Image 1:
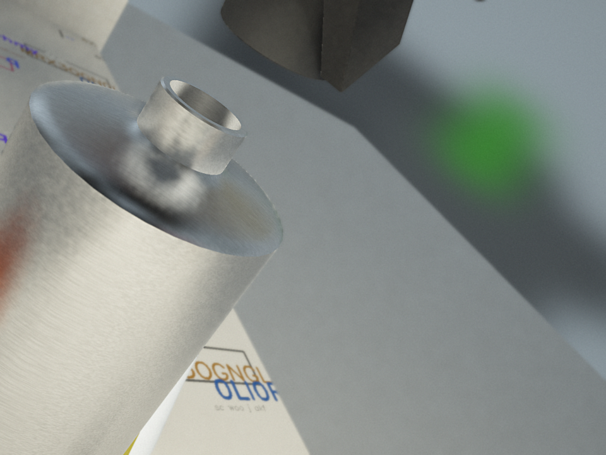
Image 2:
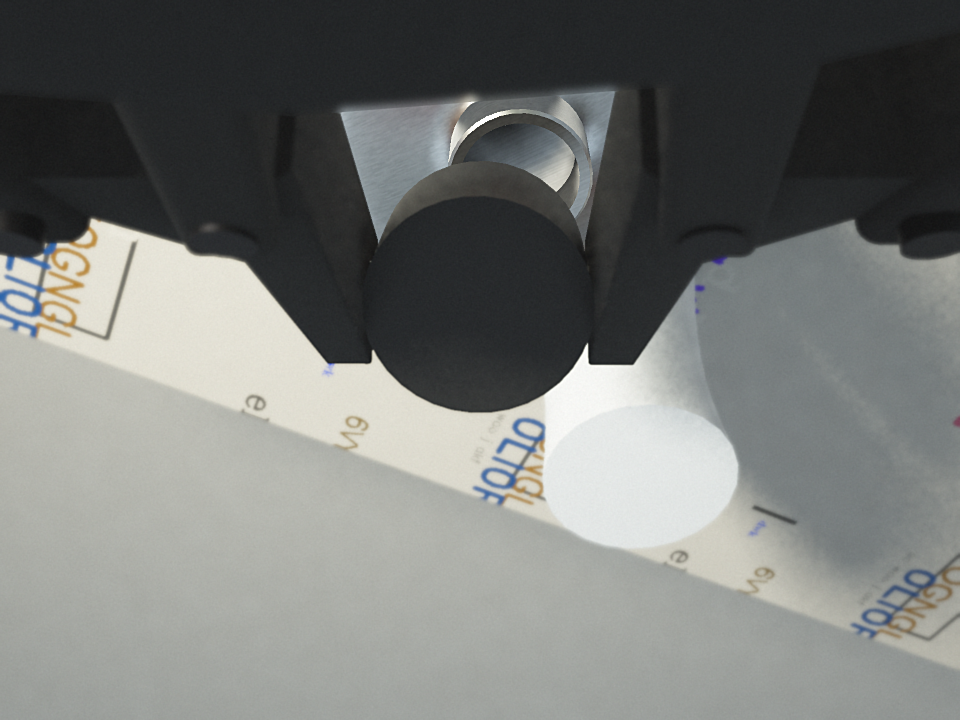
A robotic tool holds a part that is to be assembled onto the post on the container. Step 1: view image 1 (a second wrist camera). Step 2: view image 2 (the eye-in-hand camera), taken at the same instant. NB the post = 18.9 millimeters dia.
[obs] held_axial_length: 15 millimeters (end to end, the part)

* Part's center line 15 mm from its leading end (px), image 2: (477, 309)
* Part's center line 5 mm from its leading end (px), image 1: (292, 18)
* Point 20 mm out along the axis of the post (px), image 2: (521, 256)
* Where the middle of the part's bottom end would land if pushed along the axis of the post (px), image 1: (228, 120)
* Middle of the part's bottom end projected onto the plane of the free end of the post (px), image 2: (484, 197)
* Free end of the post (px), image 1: (206, 104)
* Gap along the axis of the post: 17.0 mm
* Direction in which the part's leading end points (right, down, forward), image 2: [0.03, -0.42, 0.91]
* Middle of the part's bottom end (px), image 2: (482, 261)
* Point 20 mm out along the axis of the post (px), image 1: (265, 12)
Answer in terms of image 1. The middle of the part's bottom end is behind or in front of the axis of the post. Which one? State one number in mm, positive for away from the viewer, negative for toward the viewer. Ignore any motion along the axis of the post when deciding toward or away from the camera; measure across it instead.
-0.4
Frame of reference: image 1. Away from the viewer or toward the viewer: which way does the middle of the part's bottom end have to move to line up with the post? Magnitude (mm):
Away, 0.4 mm
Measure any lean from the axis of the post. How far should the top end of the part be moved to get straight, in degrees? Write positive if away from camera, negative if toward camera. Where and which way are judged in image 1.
+9°
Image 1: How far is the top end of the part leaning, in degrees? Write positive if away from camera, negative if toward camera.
-9°
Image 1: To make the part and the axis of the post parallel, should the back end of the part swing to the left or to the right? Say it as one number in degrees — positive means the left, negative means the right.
-5
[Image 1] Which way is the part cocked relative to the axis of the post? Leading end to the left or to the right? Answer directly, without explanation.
Right
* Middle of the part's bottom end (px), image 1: (279, 43)
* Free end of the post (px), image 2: (519, 181)
